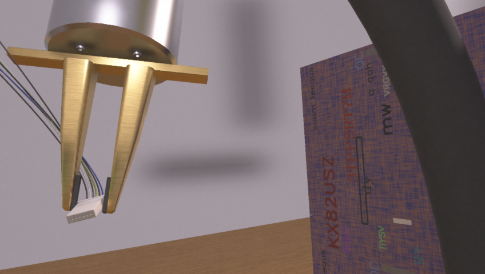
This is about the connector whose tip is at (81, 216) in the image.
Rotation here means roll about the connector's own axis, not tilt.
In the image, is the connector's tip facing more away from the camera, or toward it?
toward
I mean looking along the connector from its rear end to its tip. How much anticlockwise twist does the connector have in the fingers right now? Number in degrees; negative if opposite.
-19
